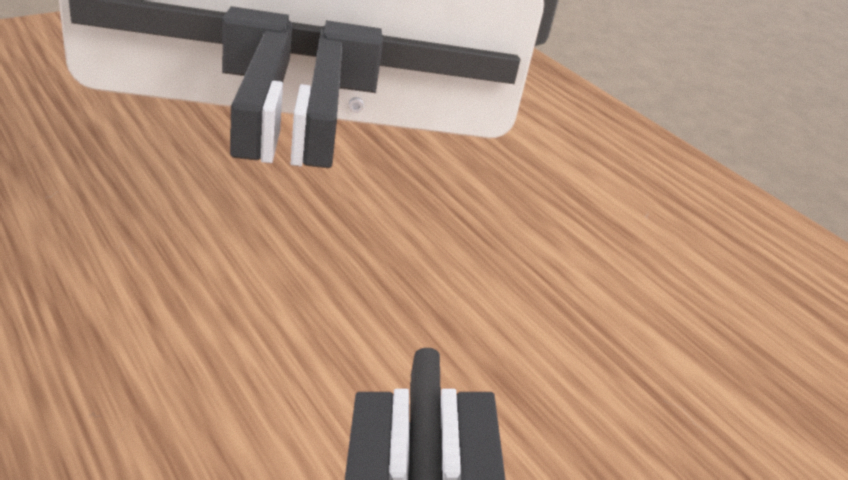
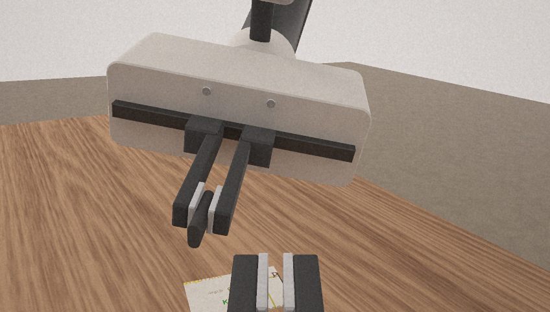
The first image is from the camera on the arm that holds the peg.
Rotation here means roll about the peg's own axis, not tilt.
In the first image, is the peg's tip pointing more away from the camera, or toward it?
Away

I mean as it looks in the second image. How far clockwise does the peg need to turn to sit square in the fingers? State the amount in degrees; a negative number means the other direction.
8
